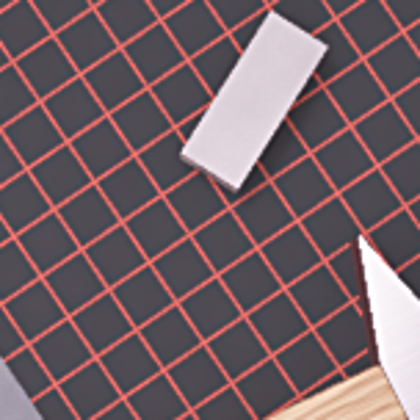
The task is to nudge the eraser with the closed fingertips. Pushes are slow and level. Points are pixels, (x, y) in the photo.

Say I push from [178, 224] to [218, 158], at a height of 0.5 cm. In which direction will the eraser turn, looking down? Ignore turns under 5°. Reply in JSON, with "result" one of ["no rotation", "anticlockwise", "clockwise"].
{"result": "no rotation"}
